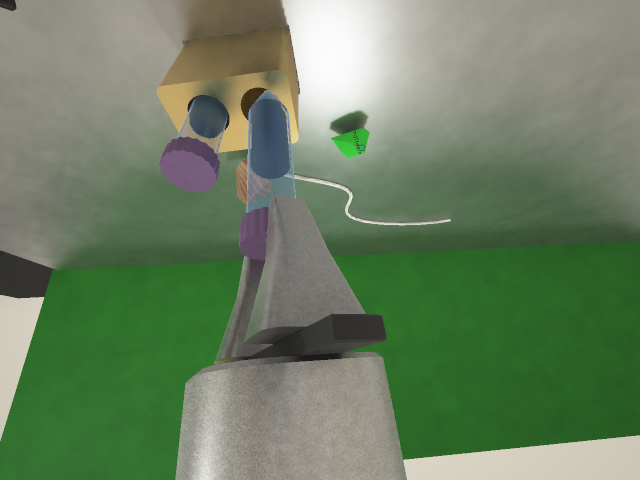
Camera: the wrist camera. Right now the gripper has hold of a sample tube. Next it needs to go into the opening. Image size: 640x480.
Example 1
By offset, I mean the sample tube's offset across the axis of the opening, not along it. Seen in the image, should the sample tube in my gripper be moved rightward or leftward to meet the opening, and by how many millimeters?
Leftward, 3 mm
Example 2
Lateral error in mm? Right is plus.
3 mm
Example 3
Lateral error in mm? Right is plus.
3 mm
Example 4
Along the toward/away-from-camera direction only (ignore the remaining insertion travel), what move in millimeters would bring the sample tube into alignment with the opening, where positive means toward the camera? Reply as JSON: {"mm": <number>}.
{"mm": -14}
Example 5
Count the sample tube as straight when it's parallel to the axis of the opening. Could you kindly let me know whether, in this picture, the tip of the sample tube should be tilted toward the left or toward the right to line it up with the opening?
The tip should be tilted toward the right.
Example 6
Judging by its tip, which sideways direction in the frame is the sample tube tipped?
Left
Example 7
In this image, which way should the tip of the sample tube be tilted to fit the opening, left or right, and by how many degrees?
Right, 6 degrees
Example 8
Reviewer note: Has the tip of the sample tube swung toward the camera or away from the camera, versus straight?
The tip has swung 7° toward the camera.
